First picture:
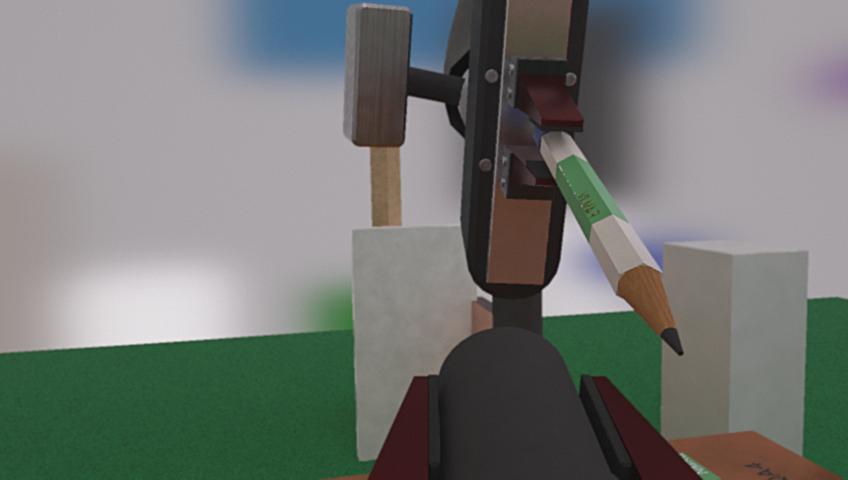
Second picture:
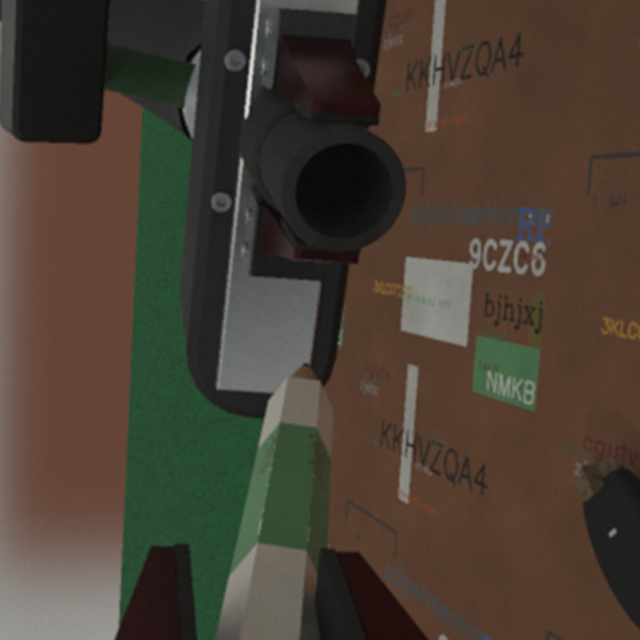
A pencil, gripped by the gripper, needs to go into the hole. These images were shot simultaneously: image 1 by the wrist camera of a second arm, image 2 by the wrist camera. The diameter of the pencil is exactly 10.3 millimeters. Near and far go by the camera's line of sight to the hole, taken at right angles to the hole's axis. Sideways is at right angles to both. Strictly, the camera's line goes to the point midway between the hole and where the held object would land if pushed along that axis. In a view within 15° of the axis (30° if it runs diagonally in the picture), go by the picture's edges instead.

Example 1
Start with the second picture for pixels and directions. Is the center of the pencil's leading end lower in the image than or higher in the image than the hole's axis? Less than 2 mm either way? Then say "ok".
lower
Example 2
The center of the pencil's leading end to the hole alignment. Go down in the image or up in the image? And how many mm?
30.9 mm up
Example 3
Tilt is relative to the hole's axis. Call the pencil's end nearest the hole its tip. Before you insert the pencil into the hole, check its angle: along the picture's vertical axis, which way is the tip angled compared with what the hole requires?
Down
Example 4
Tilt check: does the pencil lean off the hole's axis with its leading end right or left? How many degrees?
11° right
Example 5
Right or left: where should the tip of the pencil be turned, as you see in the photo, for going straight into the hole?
left
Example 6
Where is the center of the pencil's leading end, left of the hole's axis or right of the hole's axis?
left
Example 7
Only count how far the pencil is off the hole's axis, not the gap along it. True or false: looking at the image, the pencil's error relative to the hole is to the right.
False
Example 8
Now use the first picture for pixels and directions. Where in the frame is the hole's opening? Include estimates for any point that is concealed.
[502, 385]
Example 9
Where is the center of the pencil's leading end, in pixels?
[680, 353]
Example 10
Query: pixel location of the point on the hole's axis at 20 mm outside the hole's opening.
[491, 332]
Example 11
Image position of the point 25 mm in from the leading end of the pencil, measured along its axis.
[634, 276]
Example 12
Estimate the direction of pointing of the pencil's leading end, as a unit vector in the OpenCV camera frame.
[0.04, 0.48, -0.88]
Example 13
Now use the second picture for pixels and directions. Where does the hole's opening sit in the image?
[343, 191]
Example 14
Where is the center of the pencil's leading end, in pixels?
[305, 365]
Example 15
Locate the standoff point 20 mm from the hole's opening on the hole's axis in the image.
[367, 214]
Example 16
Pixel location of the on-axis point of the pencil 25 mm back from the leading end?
[299, 411]
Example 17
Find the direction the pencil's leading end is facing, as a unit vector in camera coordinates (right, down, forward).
[0.20, -0.25, 0.95]
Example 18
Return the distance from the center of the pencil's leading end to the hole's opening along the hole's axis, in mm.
4.6
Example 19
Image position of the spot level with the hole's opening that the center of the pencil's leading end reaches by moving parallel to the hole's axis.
[302, 356]
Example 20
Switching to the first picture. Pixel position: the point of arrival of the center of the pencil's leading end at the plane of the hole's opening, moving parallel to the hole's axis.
[691, 366]
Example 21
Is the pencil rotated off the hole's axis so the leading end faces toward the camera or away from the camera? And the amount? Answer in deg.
11° away
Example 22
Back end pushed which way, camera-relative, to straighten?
Away from the camera.
